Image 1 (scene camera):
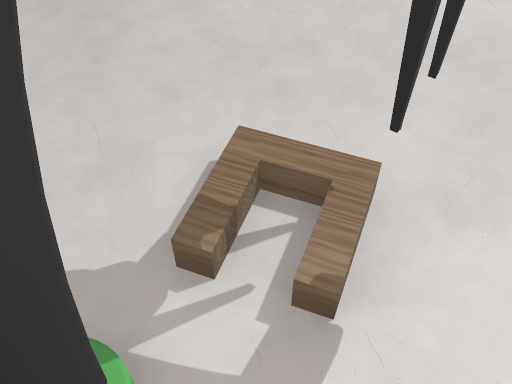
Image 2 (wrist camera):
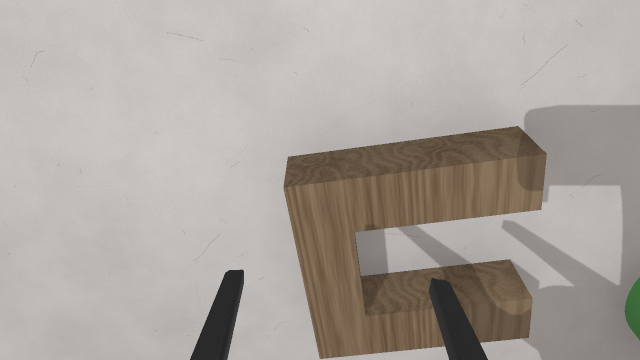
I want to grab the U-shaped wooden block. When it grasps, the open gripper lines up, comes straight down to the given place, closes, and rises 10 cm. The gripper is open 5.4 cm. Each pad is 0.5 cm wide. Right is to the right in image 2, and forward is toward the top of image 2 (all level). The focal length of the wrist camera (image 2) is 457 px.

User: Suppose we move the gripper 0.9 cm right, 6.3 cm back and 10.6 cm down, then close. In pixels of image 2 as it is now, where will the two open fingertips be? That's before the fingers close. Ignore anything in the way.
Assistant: [296, 239] and [392, 243]

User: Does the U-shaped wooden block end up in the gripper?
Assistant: Yes

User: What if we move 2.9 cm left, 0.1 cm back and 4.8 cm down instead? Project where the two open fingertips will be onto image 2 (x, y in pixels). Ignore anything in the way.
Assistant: [185, 195] and [327, 202]
